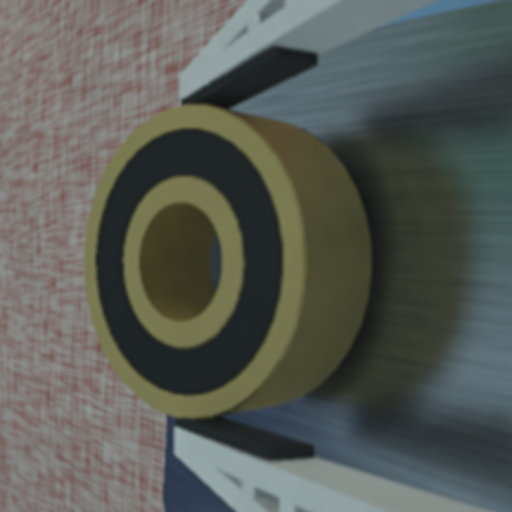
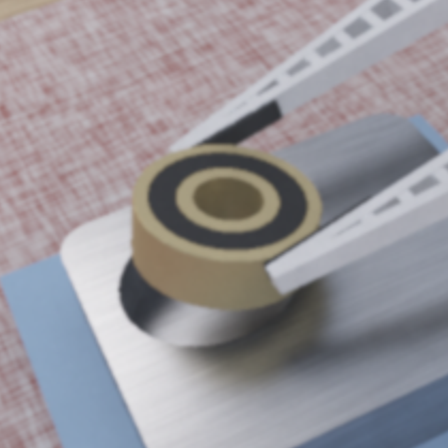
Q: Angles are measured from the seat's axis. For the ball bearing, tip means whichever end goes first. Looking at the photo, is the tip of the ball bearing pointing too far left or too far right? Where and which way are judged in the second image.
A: It's pointing too far left.
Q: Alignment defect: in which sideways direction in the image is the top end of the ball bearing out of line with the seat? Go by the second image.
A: Right
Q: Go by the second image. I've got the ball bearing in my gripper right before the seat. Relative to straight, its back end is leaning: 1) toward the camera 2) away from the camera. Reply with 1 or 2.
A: 2
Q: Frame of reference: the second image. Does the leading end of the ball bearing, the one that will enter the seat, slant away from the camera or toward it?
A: toward
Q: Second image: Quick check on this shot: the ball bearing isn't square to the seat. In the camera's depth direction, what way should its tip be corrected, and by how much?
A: Away from the camera, 2°
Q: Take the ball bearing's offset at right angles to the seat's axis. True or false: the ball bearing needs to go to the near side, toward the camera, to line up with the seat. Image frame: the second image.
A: True
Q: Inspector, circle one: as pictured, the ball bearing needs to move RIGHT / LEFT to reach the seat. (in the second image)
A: Left
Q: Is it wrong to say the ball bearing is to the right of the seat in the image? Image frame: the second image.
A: No
